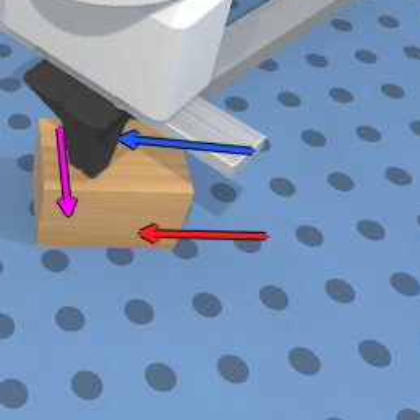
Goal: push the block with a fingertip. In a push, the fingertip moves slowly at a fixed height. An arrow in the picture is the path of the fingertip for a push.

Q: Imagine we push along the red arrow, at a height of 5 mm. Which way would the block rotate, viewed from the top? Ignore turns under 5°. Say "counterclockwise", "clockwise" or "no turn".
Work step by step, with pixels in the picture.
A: The push goes from (264, 236) to (142, 233).
In the picture, it goes mostly left.
The center of mass is at (106, 183). Projected to the push's height, it's at (101, 203).
The push's line passes below the center of mass.
Pushing left, below the center of mass, turns it clockwise.
Answer: clockwise
